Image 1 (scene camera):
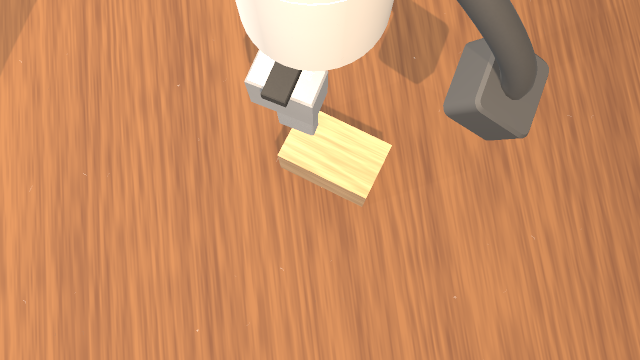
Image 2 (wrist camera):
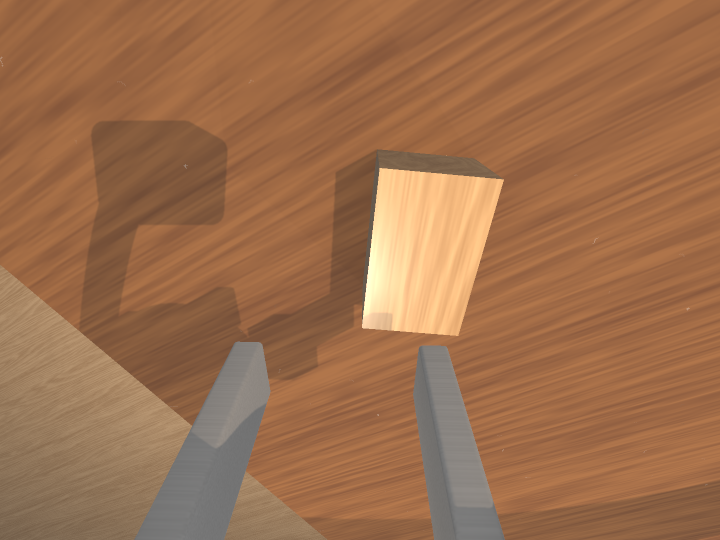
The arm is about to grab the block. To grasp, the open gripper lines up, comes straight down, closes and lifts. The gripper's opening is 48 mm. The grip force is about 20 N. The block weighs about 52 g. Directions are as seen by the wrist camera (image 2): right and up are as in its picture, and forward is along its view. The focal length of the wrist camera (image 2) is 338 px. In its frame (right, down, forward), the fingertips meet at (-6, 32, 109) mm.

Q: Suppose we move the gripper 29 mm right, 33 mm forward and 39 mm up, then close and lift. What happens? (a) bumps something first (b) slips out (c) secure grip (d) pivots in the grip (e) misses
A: c

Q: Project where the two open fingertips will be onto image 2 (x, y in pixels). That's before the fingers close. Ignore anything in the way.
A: (358, 253) and (472, 255)

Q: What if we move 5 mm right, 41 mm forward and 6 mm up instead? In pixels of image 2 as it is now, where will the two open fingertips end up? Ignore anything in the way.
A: (302, 329) and (411, 331)

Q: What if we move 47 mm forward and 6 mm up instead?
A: (294, 326) and (398, 328)

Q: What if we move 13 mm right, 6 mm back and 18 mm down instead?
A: (303, 435) and (461, 438)

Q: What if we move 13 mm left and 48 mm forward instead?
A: (268, 339) and (371, 341)

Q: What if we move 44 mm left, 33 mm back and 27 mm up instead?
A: (27, 294) and (240, 298)

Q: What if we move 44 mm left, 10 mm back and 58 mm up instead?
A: (107, 180) and (269, 182)
